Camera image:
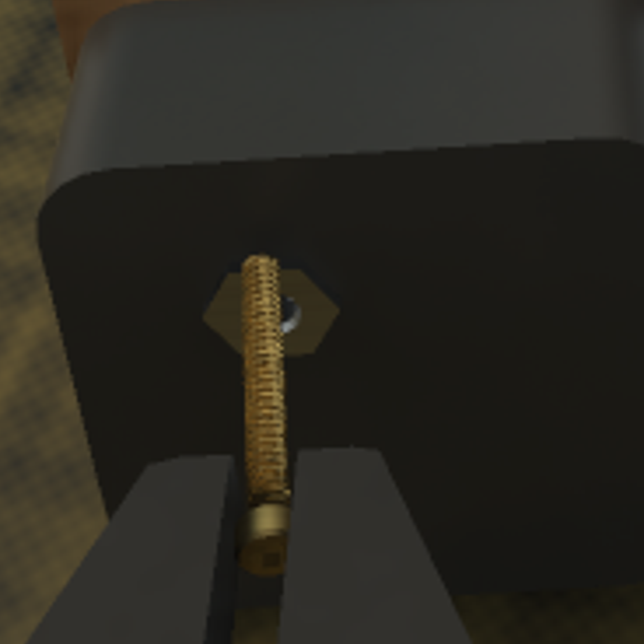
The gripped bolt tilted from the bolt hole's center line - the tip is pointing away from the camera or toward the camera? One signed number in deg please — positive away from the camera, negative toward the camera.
1
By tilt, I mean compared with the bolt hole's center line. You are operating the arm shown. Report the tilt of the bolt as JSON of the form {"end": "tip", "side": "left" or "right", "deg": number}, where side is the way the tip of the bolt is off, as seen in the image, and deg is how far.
{"end": "tip", "side": "left", "deg": 7}
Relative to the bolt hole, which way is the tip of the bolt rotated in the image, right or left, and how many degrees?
Left, 7 degrees
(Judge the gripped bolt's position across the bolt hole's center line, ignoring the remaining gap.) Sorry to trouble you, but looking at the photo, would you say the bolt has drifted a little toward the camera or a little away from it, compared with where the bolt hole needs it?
toward
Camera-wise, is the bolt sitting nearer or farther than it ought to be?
nearer
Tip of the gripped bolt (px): x=260, y=266
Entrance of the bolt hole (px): x=271, y=314
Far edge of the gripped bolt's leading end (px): x=259, y=280
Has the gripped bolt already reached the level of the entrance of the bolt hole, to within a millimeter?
Yes
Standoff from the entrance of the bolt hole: 0.3 mm
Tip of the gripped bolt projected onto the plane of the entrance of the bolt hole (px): x=261, y=263
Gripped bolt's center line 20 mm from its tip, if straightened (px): x=233, y=496
